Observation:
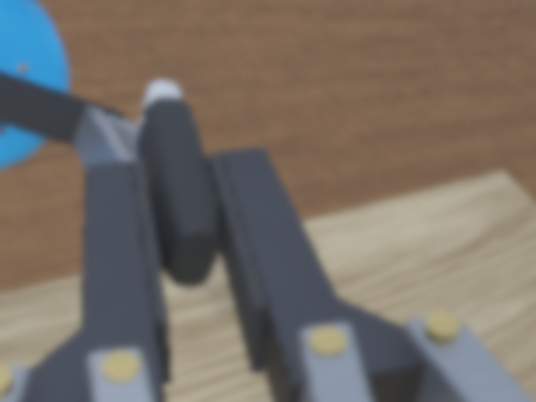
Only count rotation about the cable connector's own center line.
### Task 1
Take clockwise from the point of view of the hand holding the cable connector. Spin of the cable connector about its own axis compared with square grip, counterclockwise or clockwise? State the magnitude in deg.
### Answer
Clockwise, 18.4°
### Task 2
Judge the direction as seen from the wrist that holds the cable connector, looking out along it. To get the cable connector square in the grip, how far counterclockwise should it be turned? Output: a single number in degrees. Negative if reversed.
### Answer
18.4
